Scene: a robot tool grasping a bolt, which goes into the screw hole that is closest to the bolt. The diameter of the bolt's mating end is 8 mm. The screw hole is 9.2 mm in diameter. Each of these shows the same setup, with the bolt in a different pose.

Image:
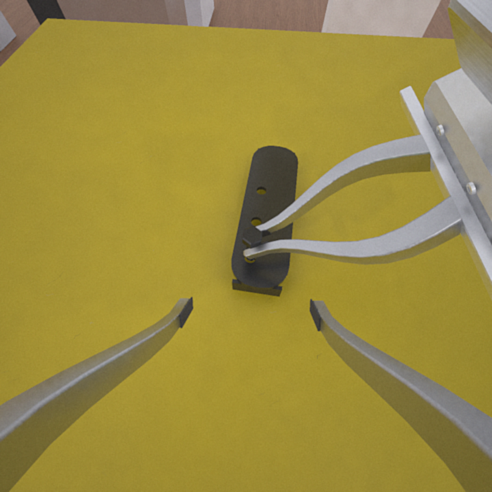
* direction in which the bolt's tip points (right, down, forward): [-0.01, 0.45, 0.89]

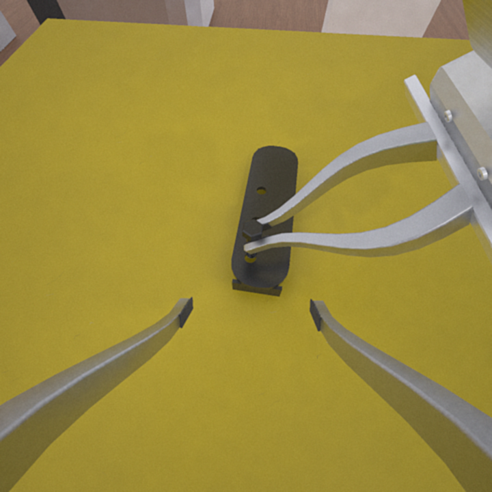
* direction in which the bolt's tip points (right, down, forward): [-0.01, 0.53, 0.85]

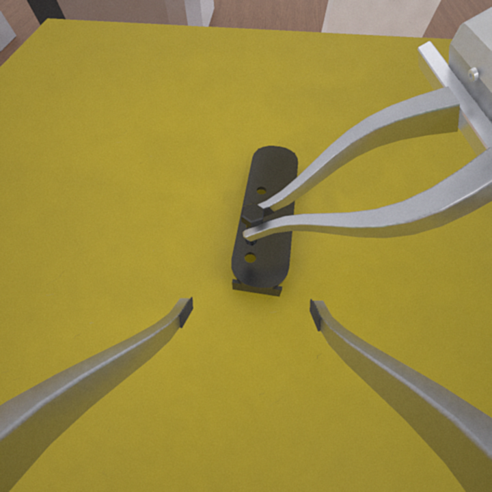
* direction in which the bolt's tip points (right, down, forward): [-0.01, 0.48, 0.88]

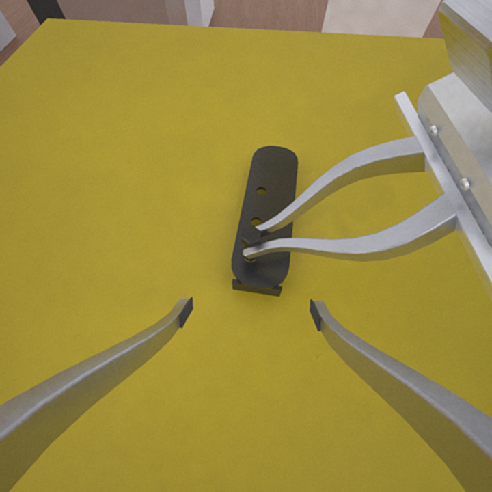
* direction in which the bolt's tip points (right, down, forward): [-0.01, 0.48, 0.88]

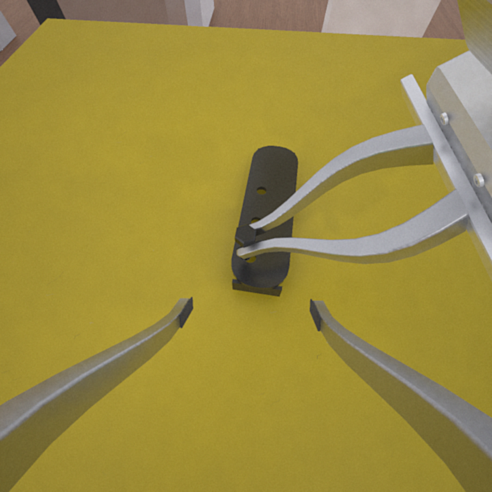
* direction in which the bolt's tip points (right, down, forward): [-0.01, 0.45, 0.89]

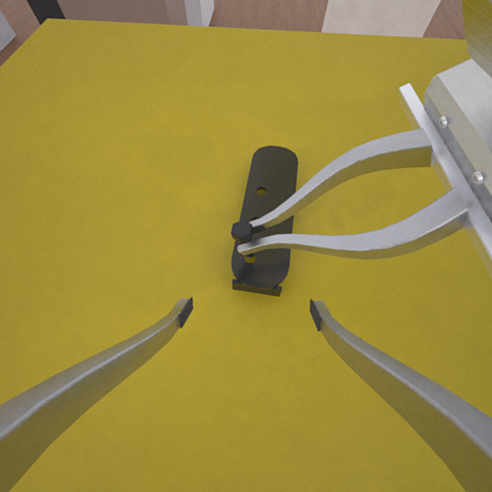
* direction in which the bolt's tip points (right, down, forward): [0.18, 0.47, 0.86]

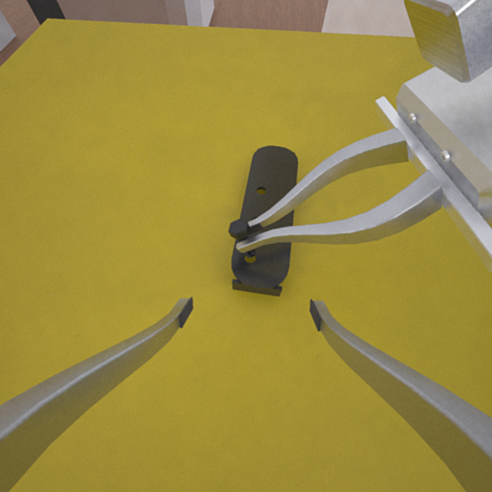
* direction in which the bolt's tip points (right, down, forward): [0.27, 0.56, 0.79]

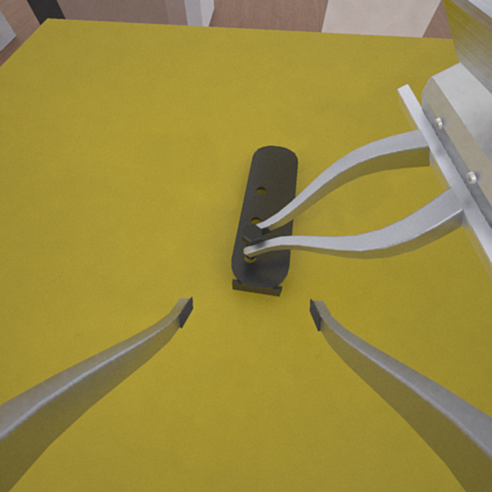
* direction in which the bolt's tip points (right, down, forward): [-0.01, 0.48, 0.88]
